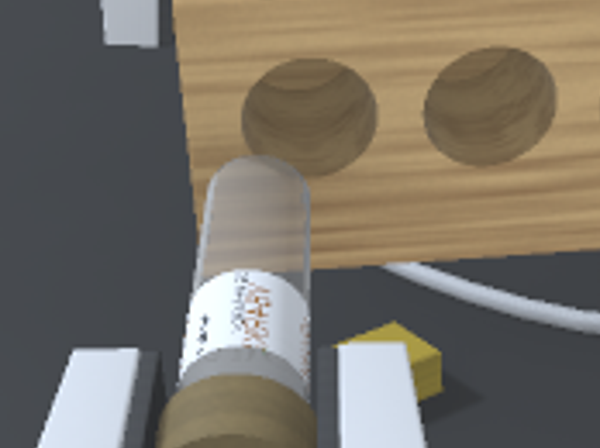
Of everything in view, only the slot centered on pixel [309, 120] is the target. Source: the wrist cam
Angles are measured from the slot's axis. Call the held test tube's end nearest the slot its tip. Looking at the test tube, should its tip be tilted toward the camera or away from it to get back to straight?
toward
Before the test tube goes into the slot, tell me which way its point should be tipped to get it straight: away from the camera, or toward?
Toward
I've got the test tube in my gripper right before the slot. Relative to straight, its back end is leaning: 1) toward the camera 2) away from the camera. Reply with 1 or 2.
1
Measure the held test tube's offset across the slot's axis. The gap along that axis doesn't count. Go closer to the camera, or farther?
Closer.
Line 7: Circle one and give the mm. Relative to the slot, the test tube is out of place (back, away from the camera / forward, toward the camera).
Back, away from the camera, 7.6 mm
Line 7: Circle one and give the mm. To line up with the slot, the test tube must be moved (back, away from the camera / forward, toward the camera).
Forward, toward the camera, 7.6 mm
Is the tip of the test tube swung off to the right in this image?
Yes.
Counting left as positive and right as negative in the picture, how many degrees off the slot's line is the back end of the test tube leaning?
4.6°
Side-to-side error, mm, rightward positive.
-6.9 mm
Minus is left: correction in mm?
6.9 mm
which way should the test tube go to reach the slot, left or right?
right
